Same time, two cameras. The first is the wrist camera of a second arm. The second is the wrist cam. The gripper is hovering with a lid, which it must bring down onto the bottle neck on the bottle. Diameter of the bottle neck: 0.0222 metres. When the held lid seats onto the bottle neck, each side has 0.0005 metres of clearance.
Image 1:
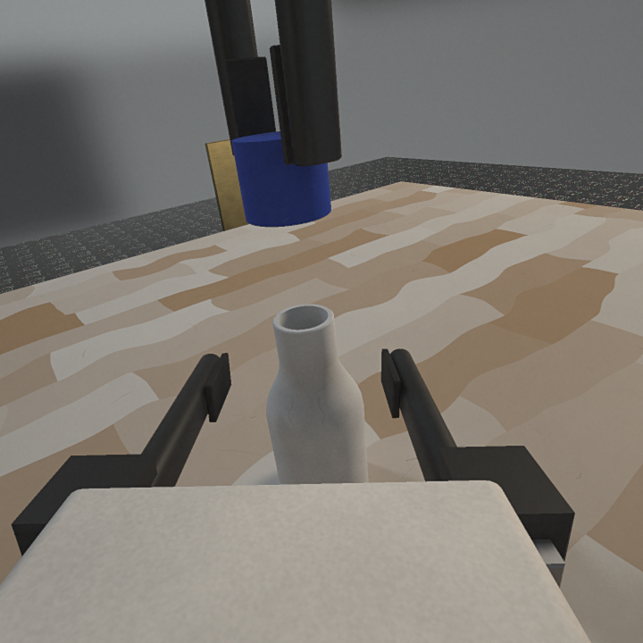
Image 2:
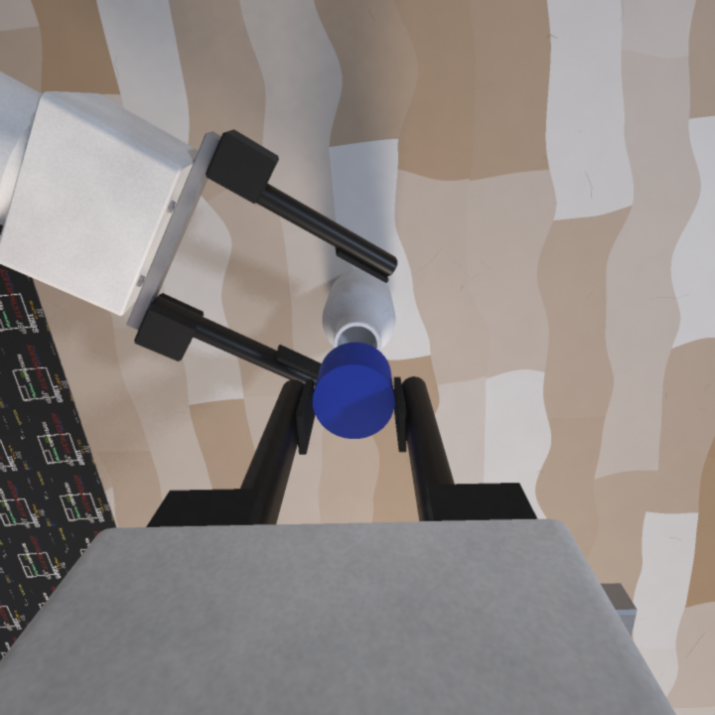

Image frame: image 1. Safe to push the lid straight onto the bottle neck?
Yes. It's lined up and straight, so guide it straight on.
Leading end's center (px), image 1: (288, 214)
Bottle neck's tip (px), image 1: (303, 317)
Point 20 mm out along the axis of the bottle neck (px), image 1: (296, 265)
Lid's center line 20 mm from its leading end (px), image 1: (279, 147)
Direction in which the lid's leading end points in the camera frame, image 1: [0.10, 0.87, 0.48]
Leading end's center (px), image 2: (355, 375)
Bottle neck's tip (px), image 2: (357, 345)
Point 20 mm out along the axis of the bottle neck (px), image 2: (356, 360)
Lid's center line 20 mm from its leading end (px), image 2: (353, 398)
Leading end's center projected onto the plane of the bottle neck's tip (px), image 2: (357, 344)
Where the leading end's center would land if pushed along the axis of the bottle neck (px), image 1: (302, 317)
